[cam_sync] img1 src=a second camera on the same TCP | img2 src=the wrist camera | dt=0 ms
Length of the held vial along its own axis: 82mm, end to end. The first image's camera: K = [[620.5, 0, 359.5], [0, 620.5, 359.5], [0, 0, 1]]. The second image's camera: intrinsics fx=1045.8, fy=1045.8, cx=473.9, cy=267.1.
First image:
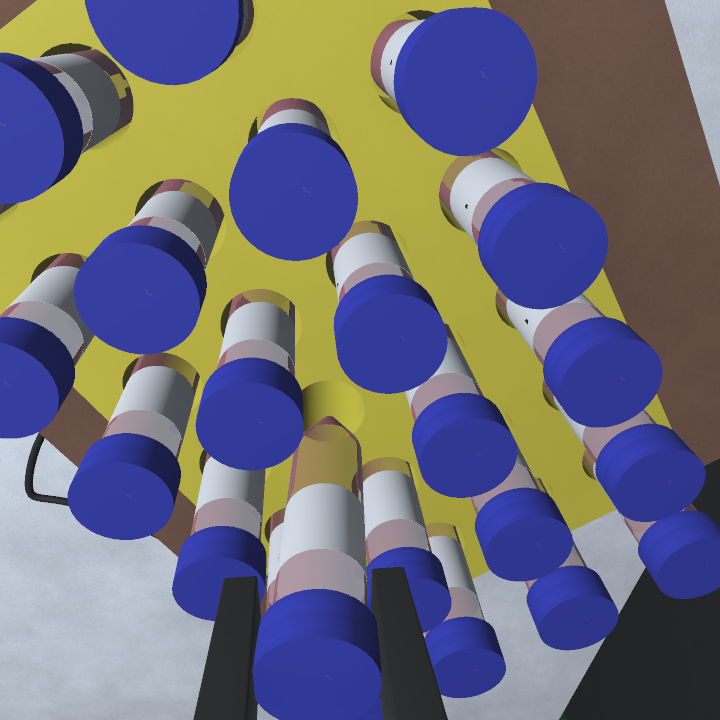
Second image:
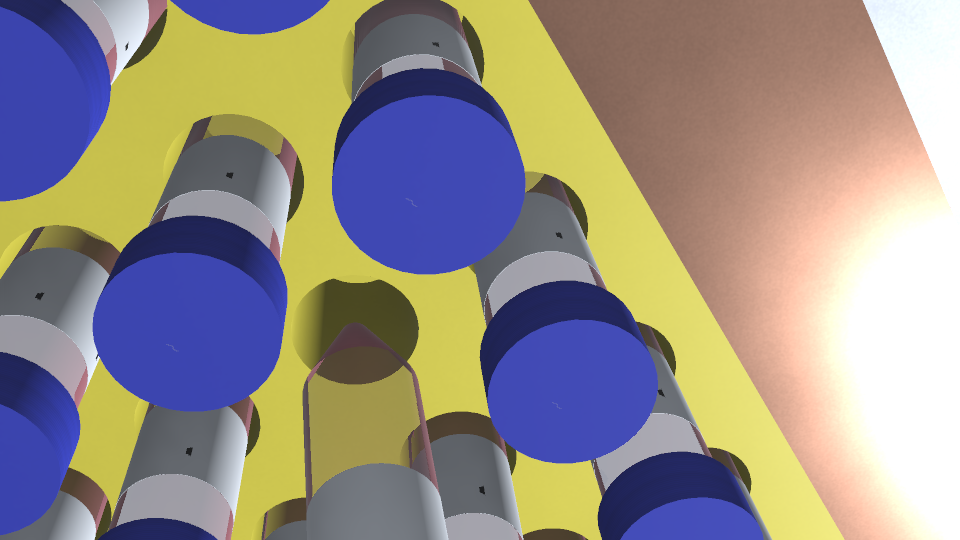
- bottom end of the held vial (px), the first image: (329, 422)
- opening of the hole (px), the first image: (328, 411)
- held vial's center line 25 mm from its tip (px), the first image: (326, 474)
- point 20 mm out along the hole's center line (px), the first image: (332, 455)
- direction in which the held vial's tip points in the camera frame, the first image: [-0.02, -0.41, 0.91]
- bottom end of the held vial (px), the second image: (354, 333)
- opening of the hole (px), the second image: (355, 331)
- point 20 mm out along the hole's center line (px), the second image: (353, 400)
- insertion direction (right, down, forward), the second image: [-0.09, -0.46, 0.89]
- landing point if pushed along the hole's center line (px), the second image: (354, 323)
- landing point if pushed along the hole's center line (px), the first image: (328, 416)
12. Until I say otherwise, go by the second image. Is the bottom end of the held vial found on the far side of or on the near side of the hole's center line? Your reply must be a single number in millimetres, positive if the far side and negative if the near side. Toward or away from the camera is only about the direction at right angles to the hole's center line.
-1.5
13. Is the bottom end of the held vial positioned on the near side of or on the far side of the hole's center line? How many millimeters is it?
1.5 mm to the near side
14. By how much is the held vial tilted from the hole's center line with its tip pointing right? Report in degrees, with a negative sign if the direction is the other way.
-4
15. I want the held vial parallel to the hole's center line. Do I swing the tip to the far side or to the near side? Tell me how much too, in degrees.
4° to the far side
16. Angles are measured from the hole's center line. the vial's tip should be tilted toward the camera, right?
no
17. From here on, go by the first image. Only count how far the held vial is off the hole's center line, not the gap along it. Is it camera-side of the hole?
No.
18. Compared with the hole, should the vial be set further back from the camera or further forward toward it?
Further forward
